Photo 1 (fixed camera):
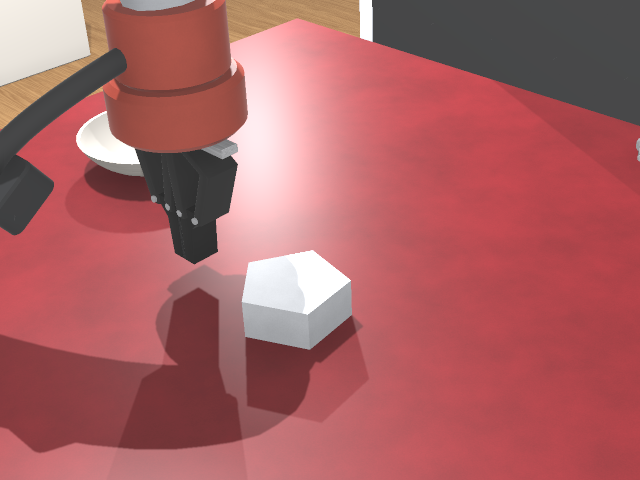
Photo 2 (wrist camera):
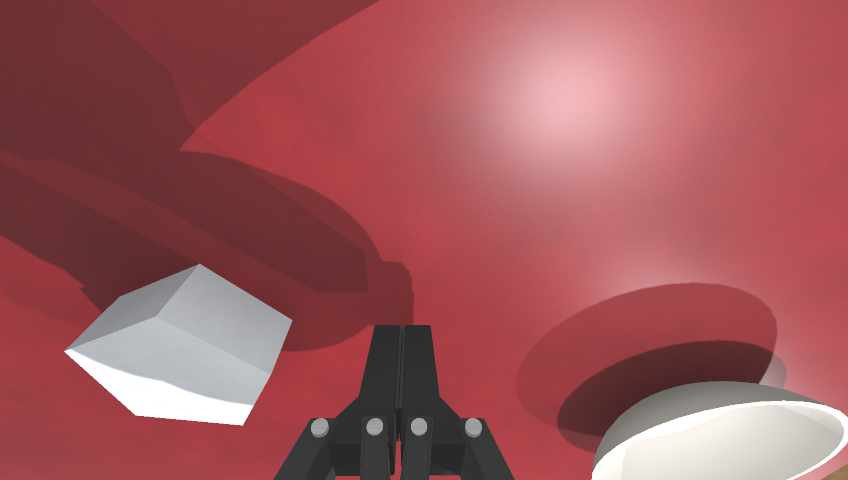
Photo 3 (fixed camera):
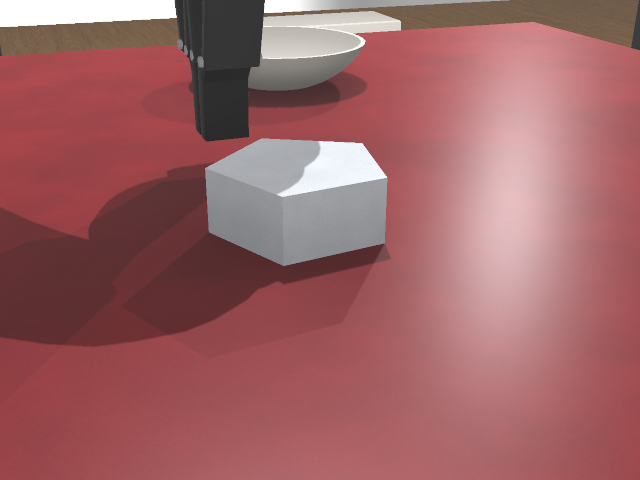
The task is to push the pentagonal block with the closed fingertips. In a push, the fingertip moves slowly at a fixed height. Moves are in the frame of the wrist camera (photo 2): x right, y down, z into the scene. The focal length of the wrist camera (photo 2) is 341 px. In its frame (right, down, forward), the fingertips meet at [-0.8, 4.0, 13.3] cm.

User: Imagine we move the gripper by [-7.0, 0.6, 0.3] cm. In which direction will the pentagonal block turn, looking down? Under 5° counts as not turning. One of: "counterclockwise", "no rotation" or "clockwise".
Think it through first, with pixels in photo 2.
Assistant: The push goes from [403, 342] to [226, 355].
In photo 2, it goes mostly left.
The center of mass is at [196, 351]. Projected to the push's height, it's at [193, 356].
The push's line passes through the center of mass.
Pushing left, through the center of mass, slides it with almost no turn.
Answer: no rotation
